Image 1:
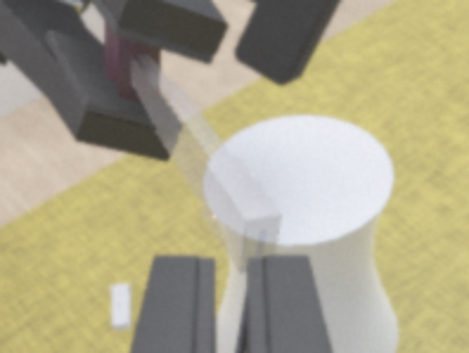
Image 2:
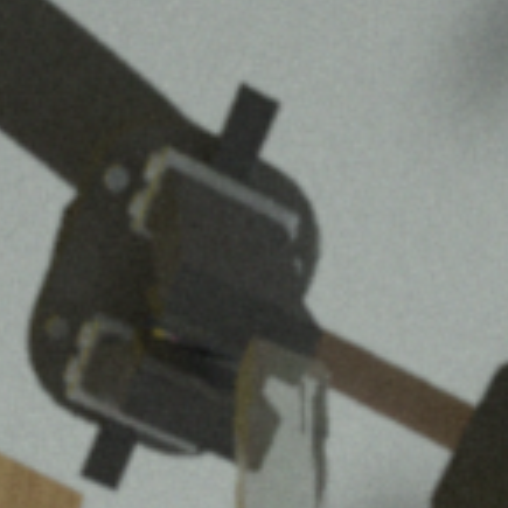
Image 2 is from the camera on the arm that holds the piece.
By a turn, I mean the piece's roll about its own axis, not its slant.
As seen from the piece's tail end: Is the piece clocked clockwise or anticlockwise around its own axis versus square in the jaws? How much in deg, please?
22 degrees clockwise
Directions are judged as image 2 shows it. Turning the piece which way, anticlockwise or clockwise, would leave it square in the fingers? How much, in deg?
22 degrees anticlockwise
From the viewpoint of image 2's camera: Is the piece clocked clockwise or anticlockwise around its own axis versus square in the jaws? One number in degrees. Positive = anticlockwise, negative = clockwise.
-22
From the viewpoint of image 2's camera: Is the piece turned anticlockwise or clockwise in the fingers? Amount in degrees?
22 degrees clockwise
